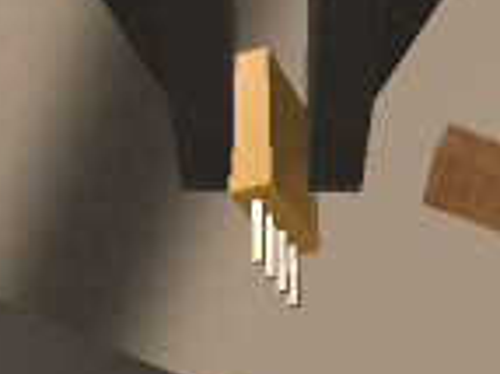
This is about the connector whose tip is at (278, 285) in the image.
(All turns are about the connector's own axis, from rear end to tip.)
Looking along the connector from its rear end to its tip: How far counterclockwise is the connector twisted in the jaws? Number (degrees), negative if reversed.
-21.8
